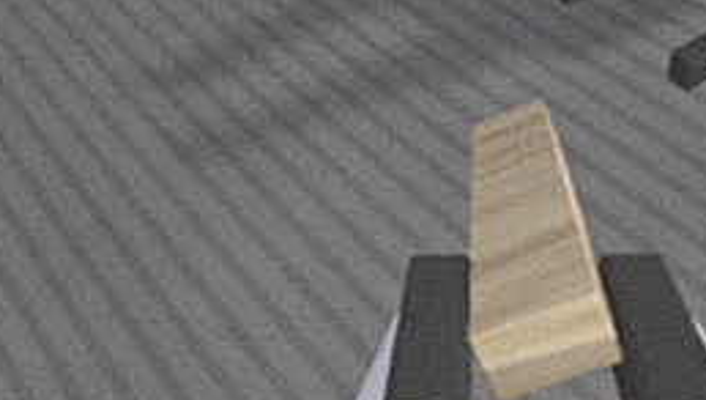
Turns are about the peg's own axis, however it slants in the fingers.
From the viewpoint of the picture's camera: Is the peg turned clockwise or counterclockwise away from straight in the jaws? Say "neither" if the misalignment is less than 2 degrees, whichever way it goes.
Counterclockwise

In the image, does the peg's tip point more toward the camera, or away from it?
Away

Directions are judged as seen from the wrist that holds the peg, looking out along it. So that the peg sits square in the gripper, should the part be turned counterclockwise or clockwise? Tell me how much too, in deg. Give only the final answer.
22.2 degrees clockwise

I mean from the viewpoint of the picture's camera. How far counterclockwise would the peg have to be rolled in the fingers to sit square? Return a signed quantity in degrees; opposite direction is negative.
-22.2
